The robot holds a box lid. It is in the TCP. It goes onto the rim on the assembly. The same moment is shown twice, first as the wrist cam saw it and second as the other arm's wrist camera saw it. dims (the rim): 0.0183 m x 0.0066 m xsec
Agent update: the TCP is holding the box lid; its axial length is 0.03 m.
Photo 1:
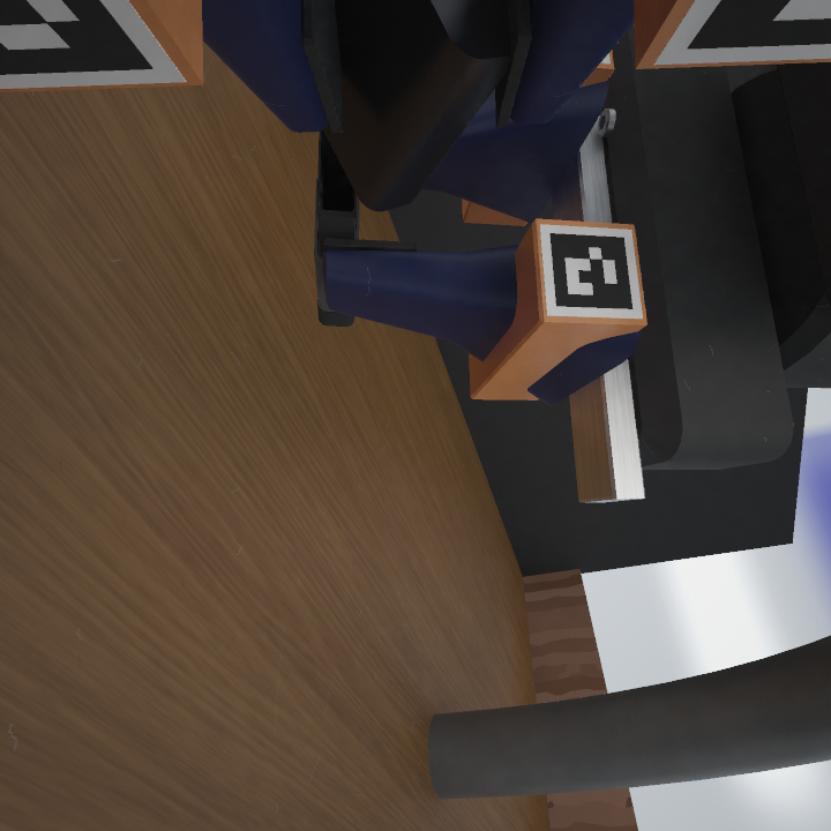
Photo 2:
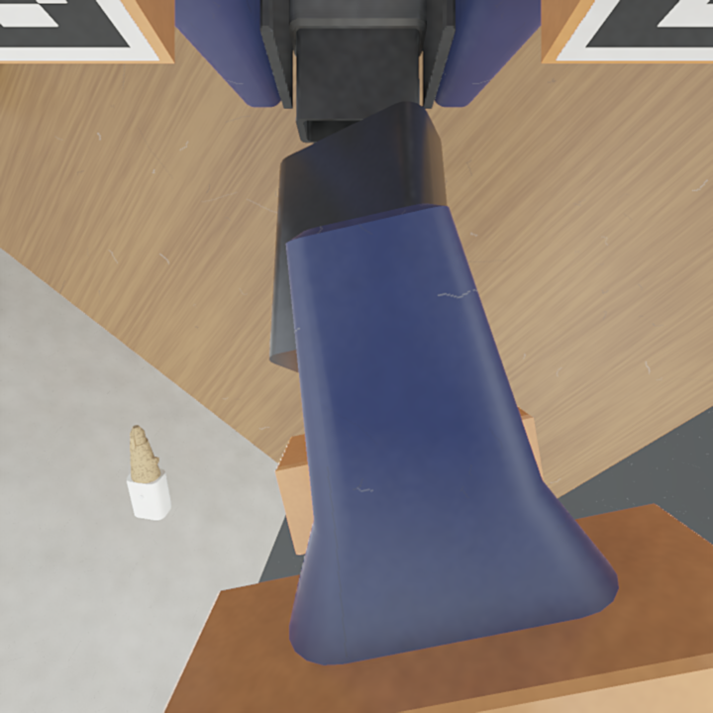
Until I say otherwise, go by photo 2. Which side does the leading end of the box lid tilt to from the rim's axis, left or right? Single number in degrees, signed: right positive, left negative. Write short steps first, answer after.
Leading end at (358, 157)
10 mm back along its center line: (358, 216)
If it were straight, that would be at (358, 226)
The difference has a component of 0.9 px right
At about 7.17 px/mm, that's 0.9 / 7.17 = 0.1 mm
Its rear end leans asin(0.1 / 10) = 1° that way, so its leading end points left
So: -1
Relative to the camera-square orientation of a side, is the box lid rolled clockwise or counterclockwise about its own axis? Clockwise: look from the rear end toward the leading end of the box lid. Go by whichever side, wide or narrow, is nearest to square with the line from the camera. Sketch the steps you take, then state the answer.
Across its leading end, its midline runs from (294, 185) to (434, 124)
Square to the camera, that would run from (278, 159) to (437, 156)
So it's rolled about 29° counterclockwise
So: Counterclockwise
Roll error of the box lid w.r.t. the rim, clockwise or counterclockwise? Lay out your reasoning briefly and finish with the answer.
Across its leading end, its midline runs from (294, 185) to (434, 124)
Matched to the rim, that would run from (278, 158) to (437, 156)
So it's rolled about 30° counterclockwise
So: Counterclockwise
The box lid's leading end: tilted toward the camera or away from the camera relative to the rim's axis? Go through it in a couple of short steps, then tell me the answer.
If it were straight, the box lid would be seen about 63° from end-on
It's seen about 47° from end-on
Its rear end leans 63 - 47 = 16° toward the camera, so its leading end points away from the camera
So: Away
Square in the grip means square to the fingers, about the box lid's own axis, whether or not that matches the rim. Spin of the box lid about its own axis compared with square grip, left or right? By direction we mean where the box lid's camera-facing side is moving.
Left
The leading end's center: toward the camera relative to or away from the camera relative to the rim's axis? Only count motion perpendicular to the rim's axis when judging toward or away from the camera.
Toward
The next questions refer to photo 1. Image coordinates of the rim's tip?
(337, 169)
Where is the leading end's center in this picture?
(362, 145)
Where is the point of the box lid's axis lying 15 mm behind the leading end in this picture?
(398, 71)
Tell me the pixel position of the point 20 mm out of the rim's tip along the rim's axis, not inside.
(337, 65)
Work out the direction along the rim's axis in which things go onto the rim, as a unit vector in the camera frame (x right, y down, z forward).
[-0.16, 0.22, 0.96]
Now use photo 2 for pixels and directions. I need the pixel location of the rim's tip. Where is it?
(357, 131)
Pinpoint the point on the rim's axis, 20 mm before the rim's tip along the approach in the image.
(357, 260)
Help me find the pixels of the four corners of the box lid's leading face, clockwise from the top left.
(270, 162), (417, 90), (447, 152), (315, 205)
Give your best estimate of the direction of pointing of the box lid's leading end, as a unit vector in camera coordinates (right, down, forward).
[-0.01, -0.95, 0.31]
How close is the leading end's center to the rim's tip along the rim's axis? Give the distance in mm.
6.1 mm
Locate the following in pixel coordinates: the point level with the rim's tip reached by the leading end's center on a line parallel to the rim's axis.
(358, 115)
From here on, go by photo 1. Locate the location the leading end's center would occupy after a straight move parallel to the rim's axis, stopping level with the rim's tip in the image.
(360, 171)
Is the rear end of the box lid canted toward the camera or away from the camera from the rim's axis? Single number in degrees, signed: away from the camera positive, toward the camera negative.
0
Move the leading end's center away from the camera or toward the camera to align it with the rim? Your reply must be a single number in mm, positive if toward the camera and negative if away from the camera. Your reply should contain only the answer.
0.1
